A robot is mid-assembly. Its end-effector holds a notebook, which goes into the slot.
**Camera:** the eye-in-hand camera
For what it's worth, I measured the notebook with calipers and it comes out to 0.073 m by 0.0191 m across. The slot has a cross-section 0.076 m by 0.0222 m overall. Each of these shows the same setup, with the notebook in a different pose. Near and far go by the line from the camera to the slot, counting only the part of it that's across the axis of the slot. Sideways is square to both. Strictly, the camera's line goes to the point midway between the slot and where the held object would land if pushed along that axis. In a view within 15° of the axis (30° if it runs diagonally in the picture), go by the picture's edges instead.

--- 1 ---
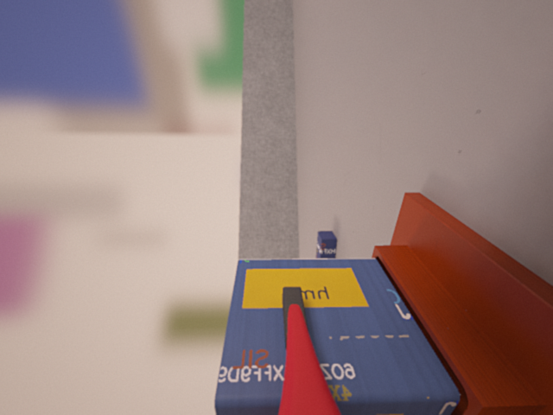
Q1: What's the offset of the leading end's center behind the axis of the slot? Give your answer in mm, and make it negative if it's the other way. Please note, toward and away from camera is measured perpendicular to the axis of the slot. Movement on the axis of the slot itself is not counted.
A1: 0.0
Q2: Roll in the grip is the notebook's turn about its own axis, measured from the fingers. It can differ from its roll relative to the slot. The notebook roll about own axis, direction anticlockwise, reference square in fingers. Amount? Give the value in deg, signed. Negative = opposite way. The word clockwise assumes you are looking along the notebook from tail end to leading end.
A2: 0
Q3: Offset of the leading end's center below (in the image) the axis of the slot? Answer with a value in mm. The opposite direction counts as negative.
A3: 0.0
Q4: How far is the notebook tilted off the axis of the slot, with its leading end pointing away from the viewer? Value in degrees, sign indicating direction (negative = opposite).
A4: 0
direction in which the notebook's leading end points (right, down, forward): [1.00, 0.00, 0.04]

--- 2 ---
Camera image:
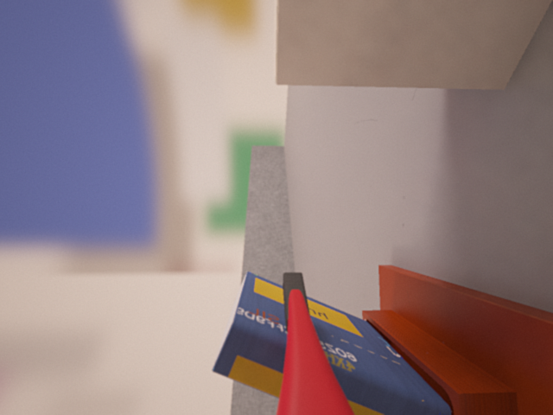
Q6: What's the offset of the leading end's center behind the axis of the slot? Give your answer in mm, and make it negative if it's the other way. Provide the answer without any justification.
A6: -3.0
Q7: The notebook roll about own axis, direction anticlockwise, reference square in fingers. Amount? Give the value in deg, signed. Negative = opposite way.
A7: 31
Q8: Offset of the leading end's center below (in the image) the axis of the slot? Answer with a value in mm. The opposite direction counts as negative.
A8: 0.6
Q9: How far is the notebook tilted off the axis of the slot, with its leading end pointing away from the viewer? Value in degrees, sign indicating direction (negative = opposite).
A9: 14
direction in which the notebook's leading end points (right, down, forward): [0.92, 0.40, 0.04]

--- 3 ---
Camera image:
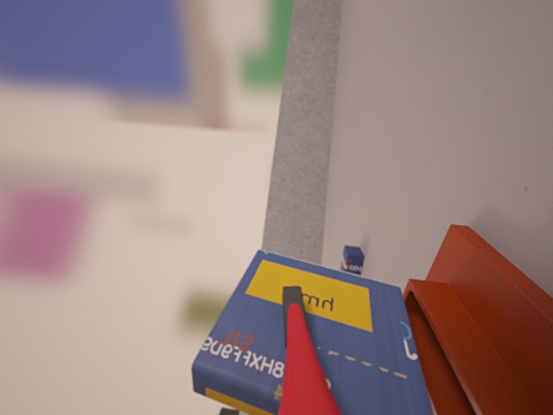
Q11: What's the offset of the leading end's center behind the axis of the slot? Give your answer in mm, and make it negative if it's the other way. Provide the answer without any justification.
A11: -1.9
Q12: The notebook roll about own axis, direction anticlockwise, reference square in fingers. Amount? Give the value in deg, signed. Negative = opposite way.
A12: 1
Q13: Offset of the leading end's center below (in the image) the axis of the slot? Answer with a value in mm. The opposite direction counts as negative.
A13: -2.8
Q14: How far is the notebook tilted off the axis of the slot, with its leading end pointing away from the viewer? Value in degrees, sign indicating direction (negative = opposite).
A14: -3
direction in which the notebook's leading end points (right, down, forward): [0.96, 0.22, -0.19]

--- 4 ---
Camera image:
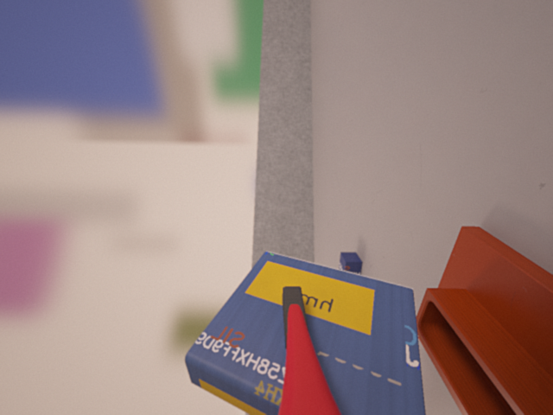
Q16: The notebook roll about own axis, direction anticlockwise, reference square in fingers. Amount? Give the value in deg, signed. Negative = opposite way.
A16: 0
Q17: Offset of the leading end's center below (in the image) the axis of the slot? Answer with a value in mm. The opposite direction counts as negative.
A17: -7.3
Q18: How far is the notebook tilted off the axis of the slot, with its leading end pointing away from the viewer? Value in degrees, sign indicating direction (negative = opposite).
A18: -13
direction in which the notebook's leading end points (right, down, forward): [0.92, 0.16, -0.36]
